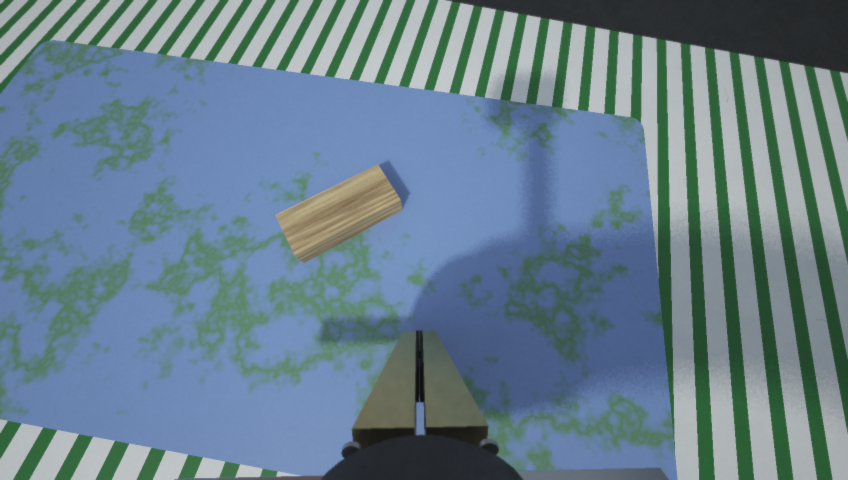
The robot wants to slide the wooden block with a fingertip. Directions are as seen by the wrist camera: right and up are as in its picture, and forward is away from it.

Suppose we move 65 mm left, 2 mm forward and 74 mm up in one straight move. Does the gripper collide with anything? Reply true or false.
false
